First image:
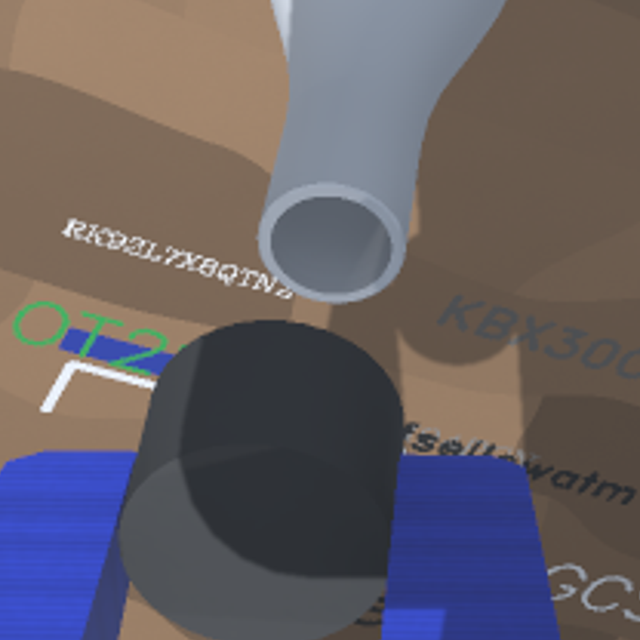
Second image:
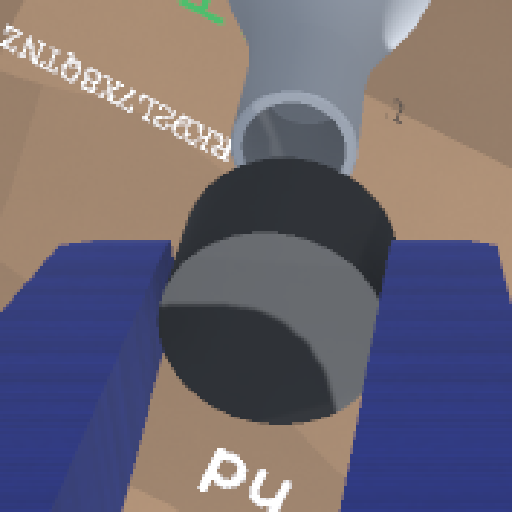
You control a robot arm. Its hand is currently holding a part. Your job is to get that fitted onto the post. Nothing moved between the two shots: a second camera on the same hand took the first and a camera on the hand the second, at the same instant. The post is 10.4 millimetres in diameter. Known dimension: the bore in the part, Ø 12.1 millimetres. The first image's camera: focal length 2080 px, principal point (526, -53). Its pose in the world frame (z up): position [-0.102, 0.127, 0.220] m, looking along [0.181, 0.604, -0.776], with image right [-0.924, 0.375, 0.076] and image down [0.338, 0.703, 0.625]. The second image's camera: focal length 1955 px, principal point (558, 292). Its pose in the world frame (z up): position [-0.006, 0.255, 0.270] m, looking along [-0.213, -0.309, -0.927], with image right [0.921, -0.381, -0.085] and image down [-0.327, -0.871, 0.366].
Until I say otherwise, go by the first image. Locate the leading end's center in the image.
(277, 417)
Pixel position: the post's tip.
(331, 245)
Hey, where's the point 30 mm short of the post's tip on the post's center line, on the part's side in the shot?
(267, 566)
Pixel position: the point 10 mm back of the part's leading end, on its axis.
(258, 533)
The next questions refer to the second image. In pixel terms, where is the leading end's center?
(291, 250)
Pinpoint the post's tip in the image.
(294, 149)
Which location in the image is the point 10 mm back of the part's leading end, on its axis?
(274, 322)
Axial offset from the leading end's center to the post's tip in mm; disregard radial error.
17.2 mm
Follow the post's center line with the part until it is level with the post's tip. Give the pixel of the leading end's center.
(309, 145)
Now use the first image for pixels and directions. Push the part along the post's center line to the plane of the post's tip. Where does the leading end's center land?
(313, 249)
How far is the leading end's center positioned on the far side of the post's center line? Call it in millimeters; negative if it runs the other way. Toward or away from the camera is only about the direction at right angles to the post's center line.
0.6
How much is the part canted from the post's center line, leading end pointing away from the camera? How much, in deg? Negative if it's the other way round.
1
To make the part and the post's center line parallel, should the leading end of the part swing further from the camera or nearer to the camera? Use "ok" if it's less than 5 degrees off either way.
ok
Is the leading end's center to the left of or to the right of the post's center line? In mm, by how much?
Left, 1.2 mm
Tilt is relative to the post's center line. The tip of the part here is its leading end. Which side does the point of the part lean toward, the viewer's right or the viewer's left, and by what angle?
The viewer's left, 2°
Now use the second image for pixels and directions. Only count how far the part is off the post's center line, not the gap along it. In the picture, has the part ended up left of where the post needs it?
No
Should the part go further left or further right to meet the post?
left
